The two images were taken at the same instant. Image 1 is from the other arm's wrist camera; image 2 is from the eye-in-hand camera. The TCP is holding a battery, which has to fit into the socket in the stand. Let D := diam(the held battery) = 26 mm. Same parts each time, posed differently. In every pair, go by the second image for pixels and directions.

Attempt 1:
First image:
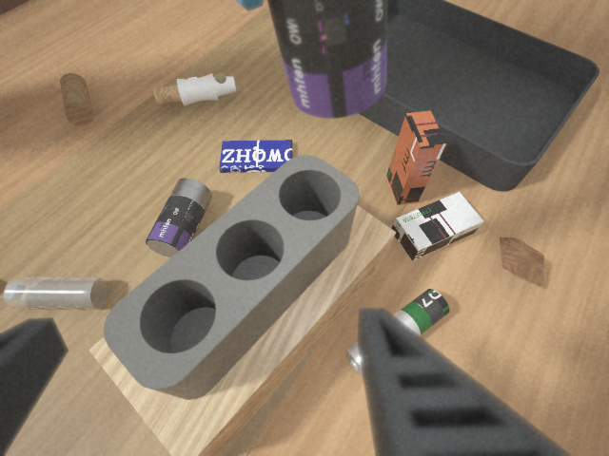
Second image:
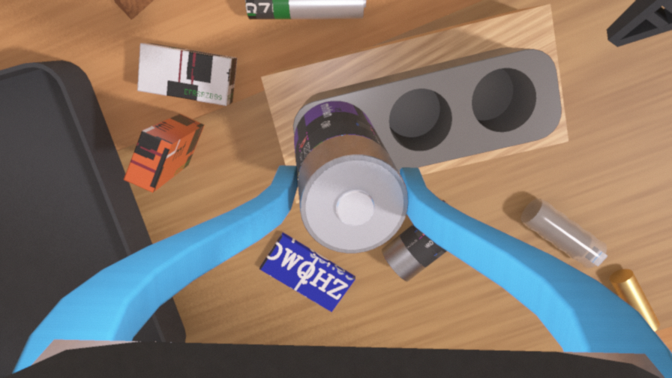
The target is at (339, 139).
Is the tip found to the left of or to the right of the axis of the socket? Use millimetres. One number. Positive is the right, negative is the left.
0
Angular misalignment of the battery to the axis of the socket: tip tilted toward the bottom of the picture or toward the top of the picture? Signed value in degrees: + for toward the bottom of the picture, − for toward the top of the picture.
-8
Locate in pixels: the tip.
(334, 139)
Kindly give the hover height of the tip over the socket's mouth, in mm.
64

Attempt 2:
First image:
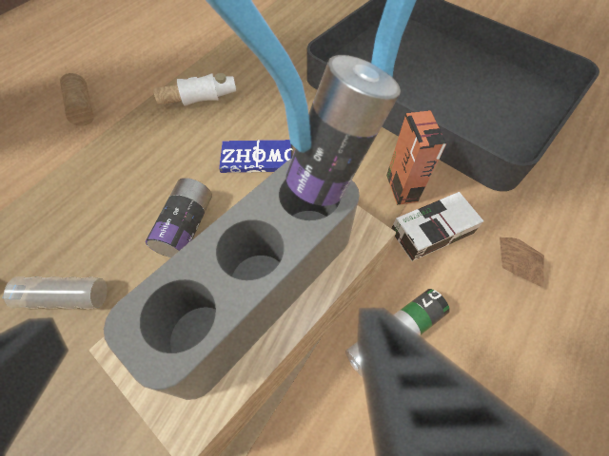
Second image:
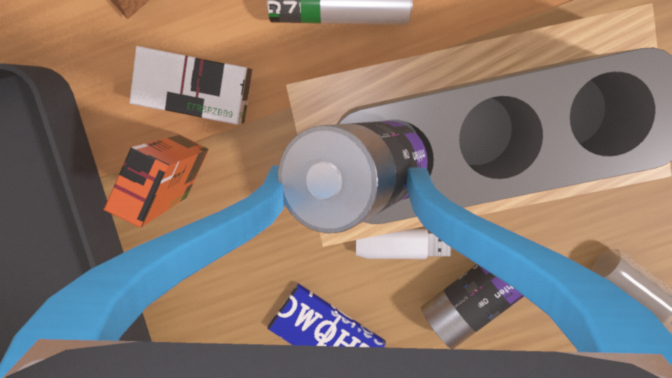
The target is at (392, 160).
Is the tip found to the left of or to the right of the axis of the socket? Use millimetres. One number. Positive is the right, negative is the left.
-2
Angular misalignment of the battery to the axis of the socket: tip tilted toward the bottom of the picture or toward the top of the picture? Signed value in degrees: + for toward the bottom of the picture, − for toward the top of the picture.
2
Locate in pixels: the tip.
(387, 161)
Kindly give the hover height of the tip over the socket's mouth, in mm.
7

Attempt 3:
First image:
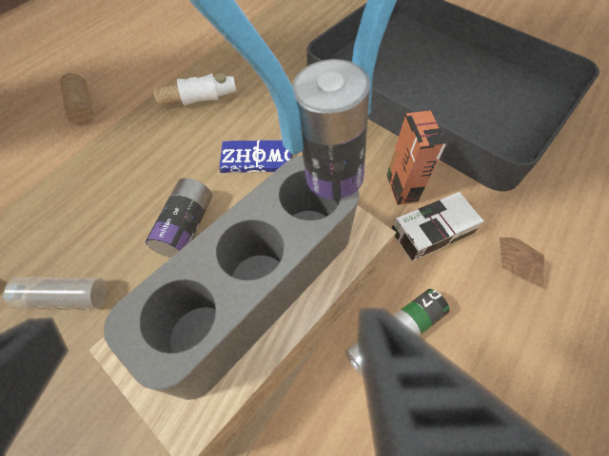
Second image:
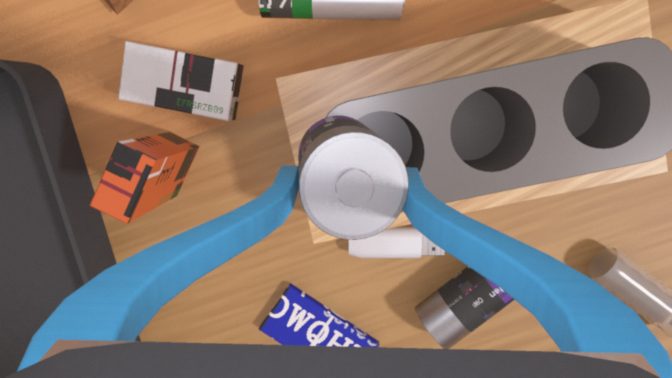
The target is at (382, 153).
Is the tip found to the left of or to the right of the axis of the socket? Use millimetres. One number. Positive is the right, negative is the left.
-14
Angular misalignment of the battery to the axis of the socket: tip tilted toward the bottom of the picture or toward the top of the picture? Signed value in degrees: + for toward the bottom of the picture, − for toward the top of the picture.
-3
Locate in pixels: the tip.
(338, 155)
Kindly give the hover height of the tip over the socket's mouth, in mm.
2

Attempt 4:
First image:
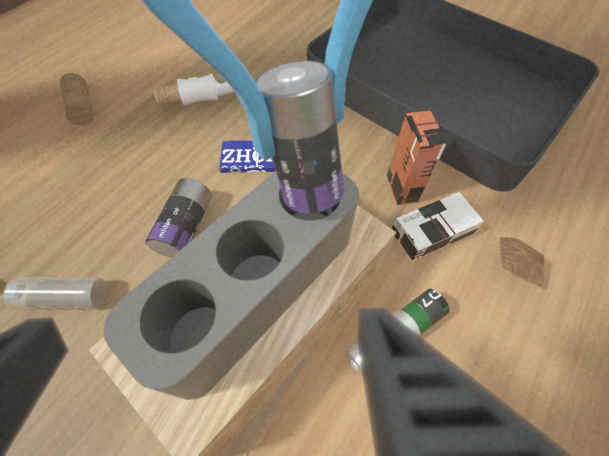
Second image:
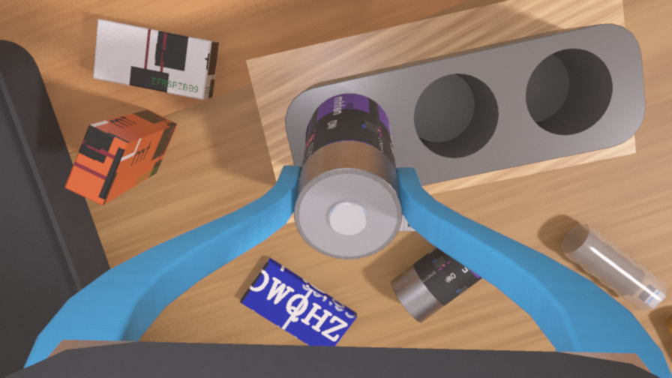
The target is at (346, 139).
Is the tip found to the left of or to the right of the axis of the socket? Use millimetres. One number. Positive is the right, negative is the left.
1
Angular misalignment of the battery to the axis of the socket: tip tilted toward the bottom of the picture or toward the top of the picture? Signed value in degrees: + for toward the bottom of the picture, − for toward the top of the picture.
-16
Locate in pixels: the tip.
(349, 131)
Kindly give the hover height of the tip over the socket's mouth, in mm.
6
